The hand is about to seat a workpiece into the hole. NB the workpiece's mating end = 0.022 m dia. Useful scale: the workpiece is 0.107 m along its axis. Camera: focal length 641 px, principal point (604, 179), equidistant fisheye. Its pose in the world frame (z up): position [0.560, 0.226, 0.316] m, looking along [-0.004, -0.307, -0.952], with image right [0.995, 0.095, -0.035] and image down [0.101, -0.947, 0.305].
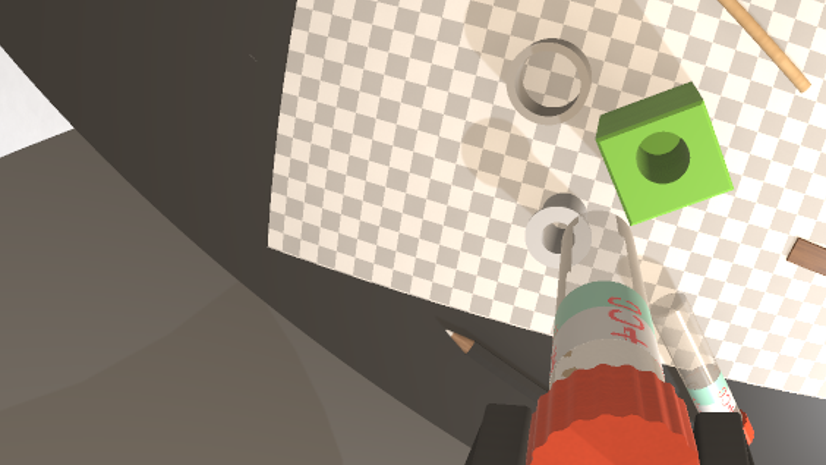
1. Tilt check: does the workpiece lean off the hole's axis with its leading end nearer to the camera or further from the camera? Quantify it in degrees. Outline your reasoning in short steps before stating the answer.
If it were straight, the workpiece would be seen about 24° from end-on
It's seen about 20° from end-on
Its tail end leans 24 - 20 = 4° nearer to the camera, so its leading end points further from the camera
So: further, 4°

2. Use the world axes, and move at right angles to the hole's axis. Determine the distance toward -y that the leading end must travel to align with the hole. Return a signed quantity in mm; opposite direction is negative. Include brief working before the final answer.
Move to the right ≈ 24.3 mm, along [0.99, 0.14, 0.00]
Move further from the camera ≈ -1.8 mm, along [0.14, -0.99, 0.00]
y: 24.3 × 0.14 + -1.8 × -0.99 = 5.2 mm
So: -5.2

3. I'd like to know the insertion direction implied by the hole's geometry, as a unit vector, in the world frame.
[0.00, 0.00, -1.00]

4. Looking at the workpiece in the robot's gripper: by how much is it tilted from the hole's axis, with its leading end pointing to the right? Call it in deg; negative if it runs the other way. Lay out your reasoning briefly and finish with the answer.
Leading end at (597, 243)
50 mm back along its center line: (602, 319)
If it were straight, that would be at (588, 328)
The difference has a component of 15.0 px to the right
At about 4.3 px/mm, that's 15.0 / 4.3 = 3.5 mm
Its tail end leans asin(3.5 / 50) = 4° that way, so its leading end points to the left
So: -4

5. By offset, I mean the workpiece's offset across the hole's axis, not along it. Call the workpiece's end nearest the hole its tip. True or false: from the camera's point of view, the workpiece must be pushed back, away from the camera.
False

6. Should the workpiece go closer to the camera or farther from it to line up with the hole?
Closer
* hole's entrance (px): (663, 158)
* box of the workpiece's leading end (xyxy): [565, 212, 630, 273]
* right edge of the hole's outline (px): (690, 157)
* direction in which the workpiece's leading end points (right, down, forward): [-0.03, -0.25, 0.97]
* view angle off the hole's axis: 16°
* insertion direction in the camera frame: [0.03, -0.31, 0.95]
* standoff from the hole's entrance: 85.7 mm
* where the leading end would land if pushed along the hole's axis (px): (606, 164)
